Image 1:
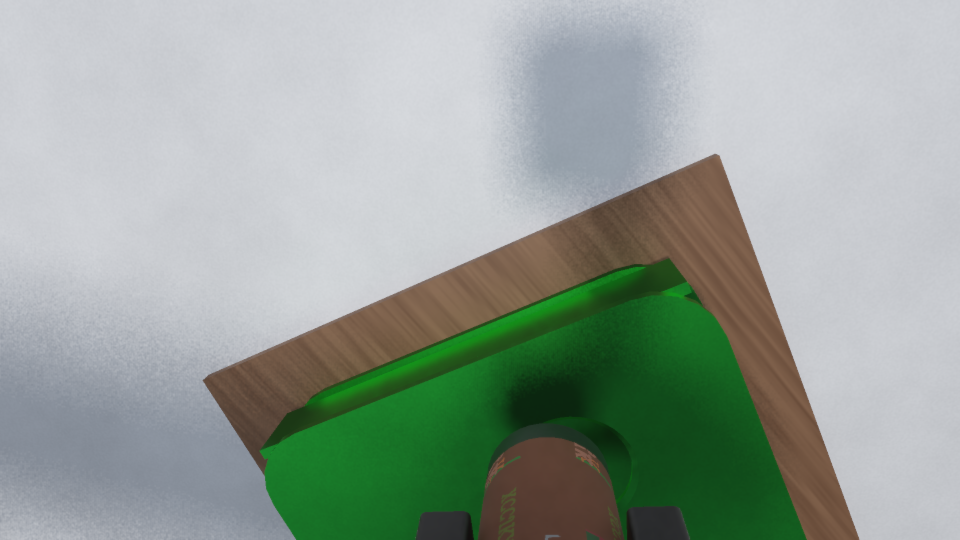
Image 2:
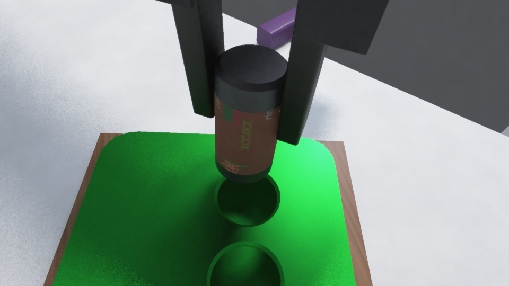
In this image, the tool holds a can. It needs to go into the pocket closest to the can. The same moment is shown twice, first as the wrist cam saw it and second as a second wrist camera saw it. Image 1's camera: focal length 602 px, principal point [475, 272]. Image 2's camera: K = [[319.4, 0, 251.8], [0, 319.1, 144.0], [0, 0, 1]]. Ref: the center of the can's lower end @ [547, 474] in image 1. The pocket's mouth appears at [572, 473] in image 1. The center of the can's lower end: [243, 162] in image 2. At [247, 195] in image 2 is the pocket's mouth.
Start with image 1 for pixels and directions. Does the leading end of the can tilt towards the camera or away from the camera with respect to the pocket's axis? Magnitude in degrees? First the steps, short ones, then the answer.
If it were straight, the can would be seen about 36° from end-on
It's seen about 31° from end-on
Its rear end leans 36 - 31 = 5° towards the camera, so its leading end points away from the camera
Final answer: 5° away
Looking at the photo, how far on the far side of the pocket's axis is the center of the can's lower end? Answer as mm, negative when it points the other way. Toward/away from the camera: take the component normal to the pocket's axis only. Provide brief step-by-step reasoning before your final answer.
Image 1: leading end at [547, 474], pocket at [572, 473]
Image 2: leading end at [243, 162], pocket at [247, 195]
Let g be the gap along the axis, d the offset away from image 1's camera, and s the offset to the right in image 1
s ≈ -6.2 mm
In image 1 it looks -0.1 mm out along the axis: 0.59 g + 0.81 d + 0.03 s = -0.1
In image 2 it looks 16.1 mm out along the axis: 0.46 g - 0.85 d - 0.26 s = 16.1
Solving: g = 13.5 mm, d = -9.7 mm
Final answer: -9.7
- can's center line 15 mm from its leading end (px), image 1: [549, 512]
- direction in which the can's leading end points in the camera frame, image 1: [0.09, -0.21, 0.97]
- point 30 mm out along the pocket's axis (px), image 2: [249, 163]
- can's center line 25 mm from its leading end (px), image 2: [247, 126]
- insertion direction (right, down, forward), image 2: [-0.05, 0.60, 0.80]
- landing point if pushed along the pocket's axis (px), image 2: [243, 176]
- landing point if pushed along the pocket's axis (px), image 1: [546, 442]
